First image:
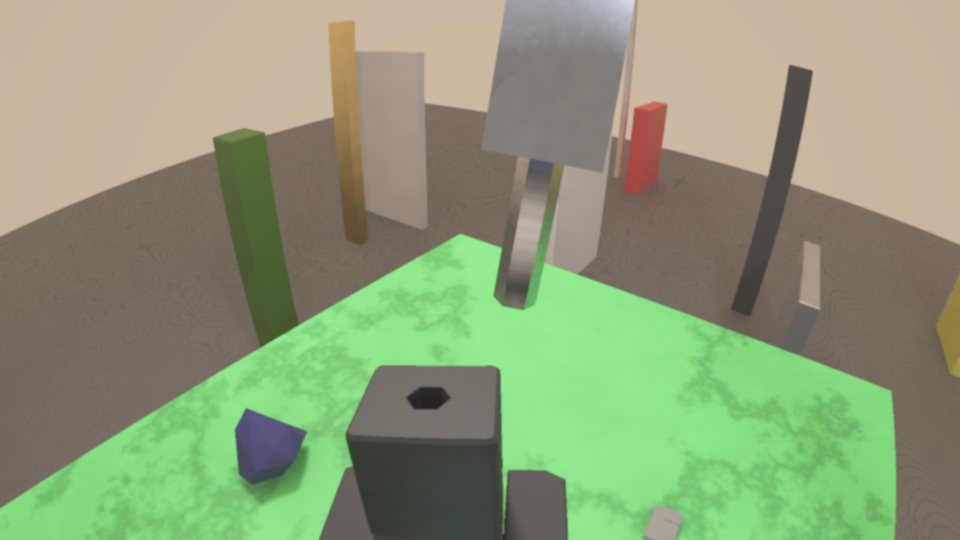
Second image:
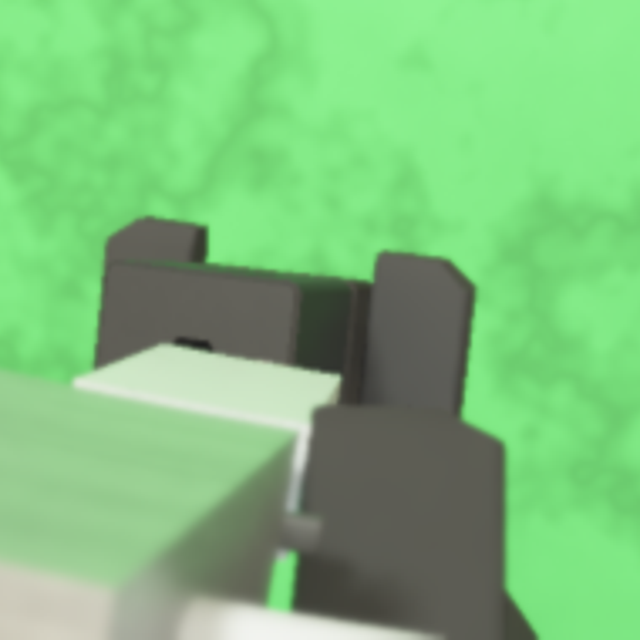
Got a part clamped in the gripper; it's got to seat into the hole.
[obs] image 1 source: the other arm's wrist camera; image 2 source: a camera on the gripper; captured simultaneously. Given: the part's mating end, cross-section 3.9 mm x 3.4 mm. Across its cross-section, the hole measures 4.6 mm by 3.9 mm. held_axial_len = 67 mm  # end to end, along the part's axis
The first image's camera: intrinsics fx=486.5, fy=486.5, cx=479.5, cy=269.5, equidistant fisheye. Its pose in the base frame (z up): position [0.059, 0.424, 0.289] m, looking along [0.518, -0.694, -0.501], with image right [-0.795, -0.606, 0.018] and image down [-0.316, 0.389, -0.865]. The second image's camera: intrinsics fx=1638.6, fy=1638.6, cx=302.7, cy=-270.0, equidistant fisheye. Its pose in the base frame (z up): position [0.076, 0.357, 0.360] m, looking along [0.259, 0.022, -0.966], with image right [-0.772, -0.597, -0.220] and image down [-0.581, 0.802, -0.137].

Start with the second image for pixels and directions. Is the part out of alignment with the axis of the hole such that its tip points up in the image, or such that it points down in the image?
Up
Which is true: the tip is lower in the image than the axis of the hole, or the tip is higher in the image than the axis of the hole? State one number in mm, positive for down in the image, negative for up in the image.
2.3
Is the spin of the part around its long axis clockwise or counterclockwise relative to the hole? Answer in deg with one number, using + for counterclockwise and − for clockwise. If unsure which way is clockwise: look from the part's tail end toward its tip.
-4
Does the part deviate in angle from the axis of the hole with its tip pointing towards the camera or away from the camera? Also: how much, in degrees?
Away, 11°
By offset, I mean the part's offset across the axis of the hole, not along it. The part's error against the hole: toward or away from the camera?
Toward
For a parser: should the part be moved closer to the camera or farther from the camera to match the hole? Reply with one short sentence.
It should be moved farther from the camera.
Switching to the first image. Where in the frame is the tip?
(513, 301)
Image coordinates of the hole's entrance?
(428, 397)
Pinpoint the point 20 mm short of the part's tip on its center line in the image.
(556, 76)
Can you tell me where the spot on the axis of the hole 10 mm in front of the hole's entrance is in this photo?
(418, 307)
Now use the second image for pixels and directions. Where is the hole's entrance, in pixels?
(189, 367)
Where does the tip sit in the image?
(267, 389)
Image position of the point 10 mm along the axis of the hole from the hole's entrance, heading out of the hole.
(135, 374)
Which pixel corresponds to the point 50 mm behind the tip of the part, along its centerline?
(105, 538)
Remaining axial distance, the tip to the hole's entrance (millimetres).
10.3 mm
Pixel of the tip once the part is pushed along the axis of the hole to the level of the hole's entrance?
(313, 379)
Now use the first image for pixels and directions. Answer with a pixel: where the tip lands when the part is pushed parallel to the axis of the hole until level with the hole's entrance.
(515, 395)
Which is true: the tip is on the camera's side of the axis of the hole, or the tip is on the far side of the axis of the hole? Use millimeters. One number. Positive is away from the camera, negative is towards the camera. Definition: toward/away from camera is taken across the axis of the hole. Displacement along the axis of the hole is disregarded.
-0.6
